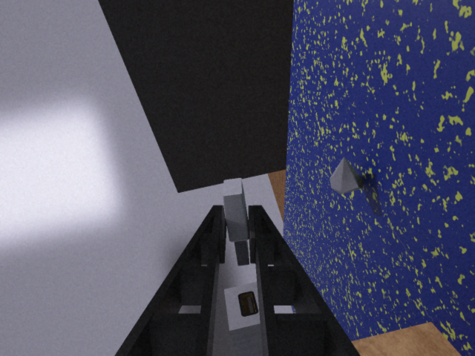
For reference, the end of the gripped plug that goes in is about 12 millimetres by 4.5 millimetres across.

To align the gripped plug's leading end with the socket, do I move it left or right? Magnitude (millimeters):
2 mm left

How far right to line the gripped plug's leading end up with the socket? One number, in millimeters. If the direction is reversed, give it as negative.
-2

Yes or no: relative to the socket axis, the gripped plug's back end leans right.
yes

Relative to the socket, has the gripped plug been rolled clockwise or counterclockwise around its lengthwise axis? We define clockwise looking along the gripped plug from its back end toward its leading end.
clockwise

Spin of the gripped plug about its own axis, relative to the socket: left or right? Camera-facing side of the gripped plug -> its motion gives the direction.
left

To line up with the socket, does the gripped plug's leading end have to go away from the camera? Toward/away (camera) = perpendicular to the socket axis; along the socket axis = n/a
no

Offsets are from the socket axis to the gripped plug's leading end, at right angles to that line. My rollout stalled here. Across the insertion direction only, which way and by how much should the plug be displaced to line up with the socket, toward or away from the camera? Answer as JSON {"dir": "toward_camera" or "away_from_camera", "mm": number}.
{"dir": "toward_camera", "mm": 2}
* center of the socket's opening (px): (247, 303)
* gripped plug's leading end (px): (243, 256)
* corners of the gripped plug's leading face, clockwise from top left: (237, 249), (248, 248), (249, 265), (237, 266)
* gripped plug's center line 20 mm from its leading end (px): (236, 212)
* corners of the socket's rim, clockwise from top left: (240, 295), (251, 292), (256, 312), (244, 314)
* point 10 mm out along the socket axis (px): (243, 283)
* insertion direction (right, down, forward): [0.19, 0.92, 0.34]
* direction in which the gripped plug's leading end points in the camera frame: [0.14, 0.92, 0.35]
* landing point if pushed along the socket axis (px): (252, 298)
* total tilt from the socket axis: 3 degrees
